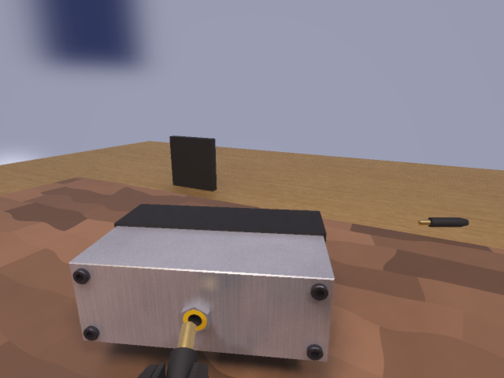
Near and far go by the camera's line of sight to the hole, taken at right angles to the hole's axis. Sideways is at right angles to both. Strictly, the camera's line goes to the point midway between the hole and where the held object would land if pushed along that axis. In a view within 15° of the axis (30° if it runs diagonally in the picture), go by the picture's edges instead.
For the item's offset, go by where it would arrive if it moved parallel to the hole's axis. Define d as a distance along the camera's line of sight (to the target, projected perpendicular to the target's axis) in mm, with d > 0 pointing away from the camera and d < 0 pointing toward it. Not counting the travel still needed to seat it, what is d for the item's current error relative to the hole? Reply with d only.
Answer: -4.6
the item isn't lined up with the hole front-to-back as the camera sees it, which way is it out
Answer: forward, toward the camera
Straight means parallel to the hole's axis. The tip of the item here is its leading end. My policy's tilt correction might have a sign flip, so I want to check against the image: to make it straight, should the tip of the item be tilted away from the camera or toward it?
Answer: The tip should be tilted away from the camera.
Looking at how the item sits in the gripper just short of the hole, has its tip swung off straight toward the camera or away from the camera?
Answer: Its tip has swung 17.0° toward the camera.
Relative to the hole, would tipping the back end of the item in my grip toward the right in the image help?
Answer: No
